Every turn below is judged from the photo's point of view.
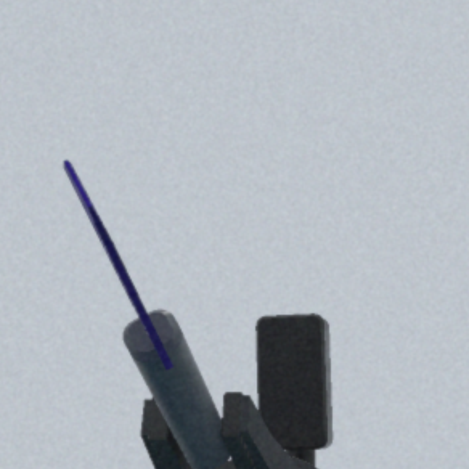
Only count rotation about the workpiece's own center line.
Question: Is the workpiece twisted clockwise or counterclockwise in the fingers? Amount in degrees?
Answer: 28° counterclockwise
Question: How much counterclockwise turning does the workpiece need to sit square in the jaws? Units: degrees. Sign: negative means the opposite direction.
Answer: -28
